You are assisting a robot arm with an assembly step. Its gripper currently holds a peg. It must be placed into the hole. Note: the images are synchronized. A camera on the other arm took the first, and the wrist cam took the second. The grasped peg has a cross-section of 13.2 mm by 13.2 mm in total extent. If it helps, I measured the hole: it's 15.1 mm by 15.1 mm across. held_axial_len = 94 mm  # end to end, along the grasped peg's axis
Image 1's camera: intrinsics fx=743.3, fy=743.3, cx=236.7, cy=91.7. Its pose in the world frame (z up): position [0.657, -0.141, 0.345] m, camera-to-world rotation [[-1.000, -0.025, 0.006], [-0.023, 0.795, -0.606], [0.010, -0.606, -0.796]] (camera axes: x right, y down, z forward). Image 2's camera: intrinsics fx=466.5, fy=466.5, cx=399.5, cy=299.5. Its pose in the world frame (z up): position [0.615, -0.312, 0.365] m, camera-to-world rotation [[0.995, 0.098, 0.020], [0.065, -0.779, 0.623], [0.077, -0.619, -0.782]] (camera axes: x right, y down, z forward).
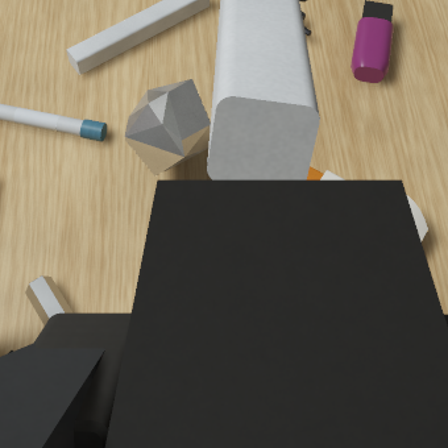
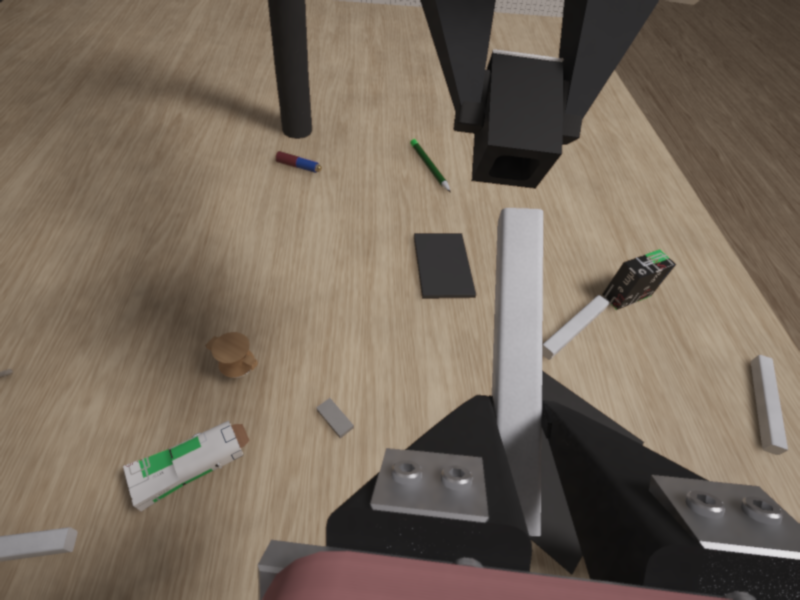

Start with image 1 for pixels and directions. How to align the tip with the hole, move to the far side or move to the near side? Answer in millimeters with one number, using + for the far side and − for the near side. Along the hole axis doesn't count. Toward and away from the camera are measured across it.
4
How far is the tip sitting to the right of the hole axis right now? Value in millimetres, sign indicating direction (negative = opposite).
-1
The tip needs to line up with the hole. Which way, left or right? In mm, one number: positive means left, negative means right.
-1
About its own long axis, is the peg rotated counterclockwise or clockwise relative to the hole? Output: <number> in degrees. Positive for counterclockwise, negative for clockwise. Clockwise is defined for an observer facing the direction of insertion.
9
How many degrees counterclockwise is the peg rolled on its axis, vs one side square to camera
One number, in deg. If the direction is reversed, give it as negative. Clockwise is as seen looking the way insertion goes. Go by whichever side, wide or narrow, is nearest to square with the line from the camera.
11
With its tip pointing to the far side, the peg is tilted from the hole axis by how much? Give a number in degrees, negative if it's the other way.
1
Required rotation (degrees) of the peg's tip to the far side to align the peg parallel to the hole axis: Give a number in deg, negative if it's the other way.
-1
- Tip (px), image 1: (262, 145)
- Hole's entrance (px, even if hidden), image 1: (277, 274)
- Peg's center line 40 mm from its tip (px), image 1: (257, 22)
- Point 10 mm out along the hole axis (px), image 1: (274, 216)
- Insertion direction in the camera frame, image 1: [-0.02, 0.47, -0.88]
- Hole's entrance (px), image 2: (513, 168)
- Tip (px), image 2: (519, 217)
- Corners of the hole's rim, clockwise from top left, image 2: (498, 154), (543, 159), (527, 181), (486, 176)
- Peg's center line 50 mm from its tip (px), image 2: (516, 370)
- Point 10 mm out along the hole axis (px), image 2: (512, 194)
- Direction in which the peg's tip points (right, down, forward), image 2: [0.08, -0.97, 0.25]
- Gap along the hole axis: 20 mm
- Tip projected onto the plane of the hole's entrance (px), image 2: (521, 163)
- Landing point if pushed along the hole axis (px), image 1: (264, 245)
